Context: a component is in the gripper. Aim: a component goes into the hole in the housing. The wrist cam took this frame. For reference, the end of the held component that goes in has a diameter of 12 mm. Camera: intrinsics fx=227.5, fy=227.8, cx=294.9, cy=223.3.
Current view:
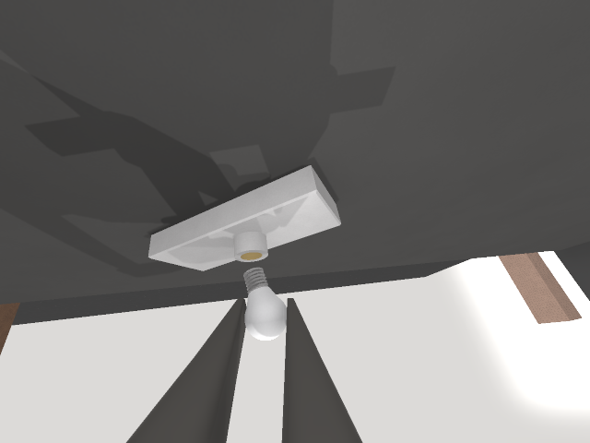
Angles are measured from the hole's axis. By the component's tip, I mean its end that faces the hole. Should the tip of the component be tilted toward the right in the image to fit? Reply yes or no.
yes

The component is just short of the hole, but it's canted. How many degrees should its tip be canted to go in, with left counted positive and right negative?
-11°

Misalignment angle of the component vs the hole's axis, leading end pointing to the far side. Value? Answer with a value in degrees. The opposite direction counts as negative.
7

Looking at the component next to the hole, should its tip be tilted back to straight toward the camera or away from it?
Its tip should be tilted back toward the camera.

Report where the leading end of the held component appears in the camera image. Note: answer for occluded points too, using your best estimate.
[253, 272]

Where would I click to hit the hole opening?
[251, 256]

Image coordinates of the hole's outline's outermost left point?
[240, 257]

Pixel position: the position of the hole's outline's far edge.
[251, 259]

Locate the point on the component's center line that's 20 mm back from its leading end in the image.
[263, 305]

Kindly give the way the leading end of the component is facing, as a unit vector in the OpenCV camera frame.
[-0.36, -0.78, 0.51]

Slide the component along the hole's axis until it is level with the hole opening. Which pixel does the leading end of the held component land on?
[252, 256]
